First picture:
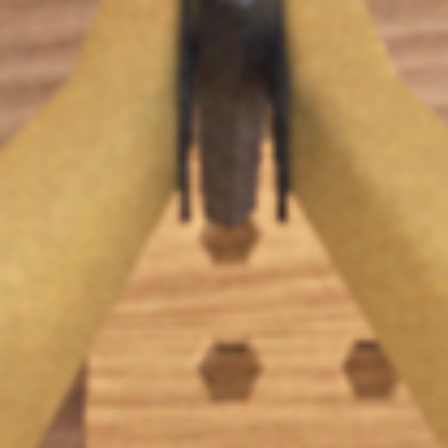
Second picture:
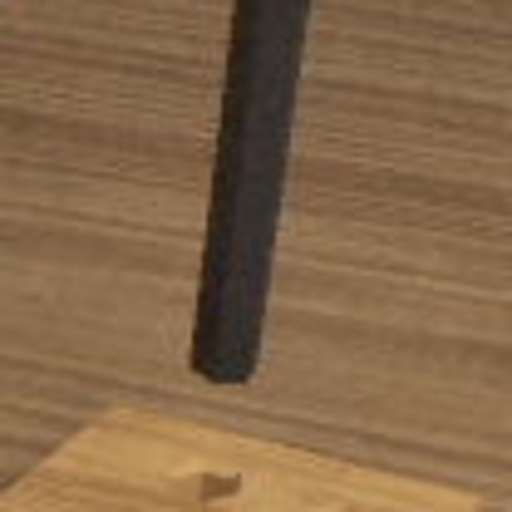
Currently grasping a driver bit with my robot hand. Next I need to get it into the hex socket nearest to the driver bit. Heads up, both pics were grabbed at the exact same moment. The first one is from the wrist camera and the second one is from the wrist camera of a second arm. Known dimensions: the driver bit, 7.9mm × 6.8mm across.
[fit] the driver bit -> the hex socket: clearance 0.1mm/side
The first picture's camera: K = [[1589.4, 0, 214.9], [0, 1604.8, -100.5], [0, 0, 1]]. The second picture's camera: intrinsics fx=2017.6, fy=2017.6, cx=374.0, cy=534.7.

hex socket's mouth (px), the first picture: [226, 234]
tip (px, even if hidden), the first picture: [227, 200]
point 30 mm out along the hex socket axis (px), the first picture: [203, 175]
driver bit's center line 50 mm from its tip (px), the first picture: [231, 77]
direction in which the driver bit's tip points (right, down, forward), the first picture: [0.00, 0.41, 0.91]
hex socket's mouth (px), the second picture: [203, 481]
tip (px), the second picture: [222, 371]
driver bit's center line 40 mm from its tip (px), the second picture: [269, 24]
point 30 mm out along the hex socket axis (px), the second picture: [212, 236]
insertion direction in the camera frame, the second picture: [-0.07, 0.86, 0.50]
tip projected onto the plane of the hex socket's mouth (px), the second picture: [218, 480]
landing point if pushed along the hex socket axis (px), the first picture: [236, 226]
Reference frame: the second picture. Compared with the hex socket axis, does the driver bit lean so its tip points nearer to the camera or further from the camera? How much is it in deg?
further, 3°
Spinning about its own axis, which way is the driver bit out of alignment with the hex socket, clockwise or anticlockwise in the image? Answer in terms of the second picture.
It's out clockwise.
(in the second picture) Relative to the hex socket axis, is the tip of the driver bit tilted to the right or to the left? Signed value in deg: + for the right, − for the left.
-5
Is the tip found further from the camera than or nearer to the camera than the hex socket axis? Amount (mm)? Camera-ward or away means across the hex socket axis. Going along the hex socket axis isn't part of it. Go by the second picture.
0 mm
